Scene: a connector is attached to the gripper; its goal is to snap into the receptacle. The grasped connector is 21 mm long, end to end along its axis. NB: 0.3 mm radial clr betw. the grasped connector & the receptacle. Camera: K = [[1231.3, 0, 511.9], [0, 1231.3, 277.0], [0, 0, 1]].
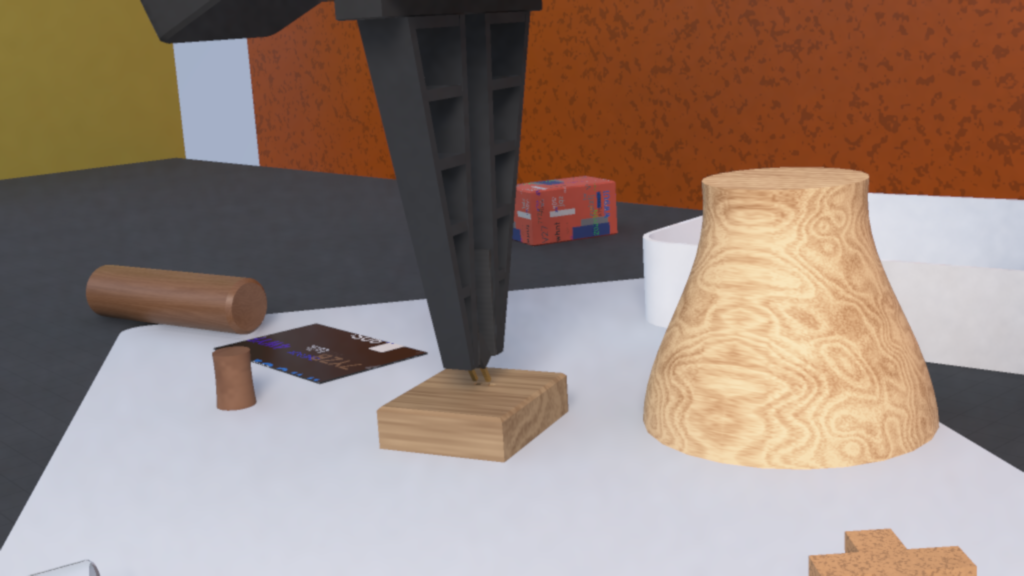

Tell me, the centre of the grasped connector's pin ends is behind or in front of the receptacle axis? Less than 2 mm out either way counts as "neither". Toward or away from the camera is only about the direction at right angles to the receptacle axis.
neither
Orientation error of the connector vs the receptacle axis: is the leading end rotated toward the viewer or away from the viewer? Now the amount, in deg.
Away, 27 degrees
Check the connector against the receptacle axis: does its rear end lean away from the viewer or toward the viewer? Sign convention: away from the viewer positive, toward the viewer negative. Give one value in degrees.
-27
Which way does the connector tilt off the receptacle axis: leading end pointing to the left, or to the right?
Right
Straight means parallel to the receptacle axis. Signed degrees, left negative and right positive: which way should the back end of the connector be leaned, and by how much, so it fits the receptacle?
+15°
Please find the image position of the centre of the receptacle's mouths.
[484, 384]
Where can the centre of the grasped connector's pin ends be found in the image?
[482, 380]
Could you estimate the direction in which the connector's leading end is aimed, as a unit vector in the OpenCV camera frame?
[0.29, 0.73, 0.61]
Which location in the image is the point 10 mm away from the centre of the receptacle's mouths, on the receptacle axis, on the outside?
[482, 356]
